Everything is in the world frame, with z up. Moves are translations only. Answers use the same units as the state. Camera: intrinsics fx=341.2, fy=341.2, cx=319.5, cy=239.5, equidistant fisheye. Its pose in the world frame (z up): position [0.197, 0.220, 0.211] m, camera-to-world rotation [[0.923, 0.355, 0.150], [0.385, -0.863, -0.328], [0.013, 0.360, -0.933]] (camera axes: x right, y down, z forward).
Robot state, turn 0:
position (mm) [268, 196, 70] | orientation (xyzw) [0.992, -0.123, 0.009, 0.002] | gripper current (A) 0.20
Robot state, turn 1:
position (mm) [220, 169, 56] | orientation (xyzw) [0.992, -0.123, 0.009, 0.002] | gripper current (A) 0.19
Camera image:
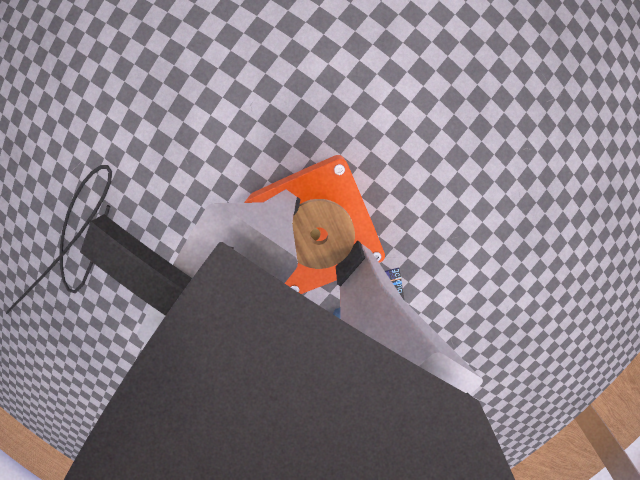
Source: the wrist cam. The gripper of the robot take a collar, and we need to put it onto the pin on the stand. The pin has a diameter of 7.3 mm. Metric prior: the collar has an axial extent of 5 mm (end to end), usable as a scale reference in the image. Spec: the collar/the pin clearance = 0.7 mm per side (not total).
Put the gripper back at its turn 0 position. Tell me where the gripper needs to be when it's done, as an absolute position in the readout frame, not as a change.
[268, 196, 70]
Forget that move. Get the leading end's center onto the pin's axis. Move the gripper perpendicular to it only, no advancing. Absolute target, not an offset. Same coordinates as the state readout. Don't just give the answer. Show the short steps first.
Now at [220, 169, 56]
Move by [-2, -3, 0]
x: 220 - 2 = 218
y: 169 - 3 = 166
z: 56 + 0 = 56
Answer: [218, 166, 56]
